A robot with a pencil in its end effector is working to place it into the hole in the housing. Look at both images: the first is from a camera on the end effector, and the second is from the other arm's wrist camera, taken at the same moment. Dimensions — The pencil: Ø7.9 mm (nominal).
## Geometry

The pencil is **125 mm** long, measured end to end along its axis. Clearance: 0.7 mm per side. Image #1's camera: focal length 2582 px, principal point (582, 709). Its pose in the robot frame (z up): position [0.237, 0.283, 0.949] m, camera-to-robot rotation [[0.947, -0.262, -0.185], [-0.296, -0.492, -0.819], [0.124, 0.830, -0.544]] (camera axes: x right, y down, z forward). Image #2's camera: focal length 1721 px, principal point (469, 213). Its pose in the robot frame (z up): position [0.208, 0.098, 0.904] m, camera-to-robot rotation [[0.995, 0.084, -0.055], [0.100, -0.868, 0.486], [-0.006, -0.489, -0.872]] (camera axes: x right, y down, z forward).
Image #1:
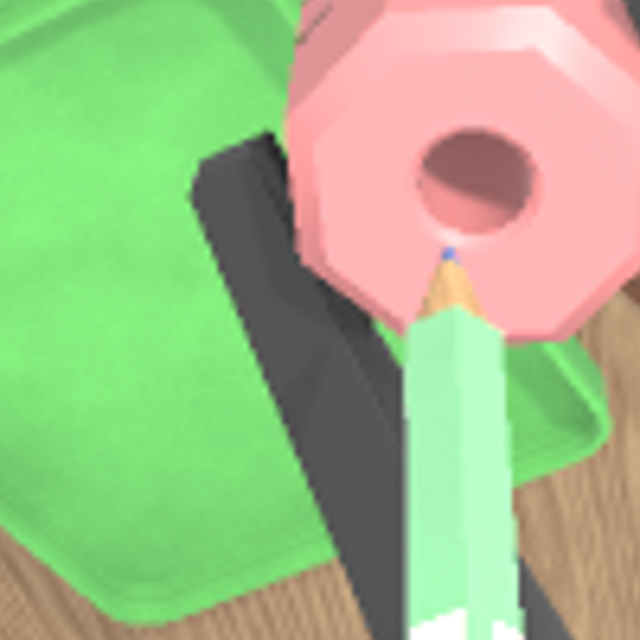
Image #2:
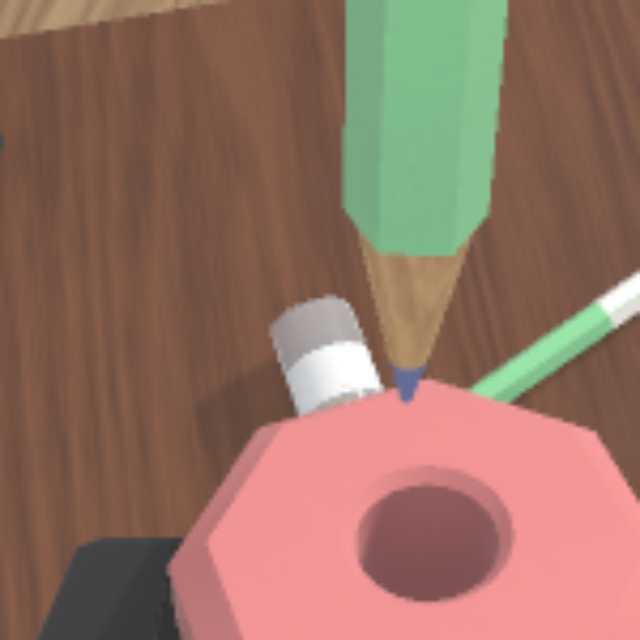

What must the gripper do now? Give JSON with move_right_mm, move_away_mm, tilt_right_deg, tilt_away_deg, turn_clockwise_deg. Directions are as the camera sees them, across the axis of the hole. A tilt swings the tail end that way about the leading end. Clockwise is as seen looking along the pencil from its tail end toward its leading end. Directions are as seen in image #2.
{"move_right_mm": 1.4, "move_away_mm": -1.3, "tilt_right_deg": -2, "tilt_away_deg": 1, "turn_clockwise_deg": 0}
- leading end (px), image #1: (448, 250)
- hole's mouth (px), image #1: (473, 189)
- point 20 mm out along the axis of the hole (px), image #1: (470, 311)
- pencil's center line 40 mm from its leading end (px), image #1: (459, 541)
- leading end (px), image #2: (406, 397)
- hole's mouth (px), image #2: (427, 532)
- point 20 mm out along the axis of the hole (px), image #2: (430, 314)
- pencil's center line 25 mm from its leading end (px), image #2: (423, 74)
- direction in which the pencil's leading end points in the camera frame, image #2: [-0.06, 0.73, 0.68]
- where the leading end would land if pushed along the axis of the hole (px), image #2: (406, 516)
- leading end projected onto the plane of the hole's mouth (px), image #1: (451, 182)

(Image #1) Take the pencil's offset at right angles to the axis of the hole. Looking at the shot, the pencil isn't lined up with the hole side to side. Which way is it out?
Left

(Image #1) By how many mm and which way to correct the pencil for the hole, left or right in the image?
1.9 mm right
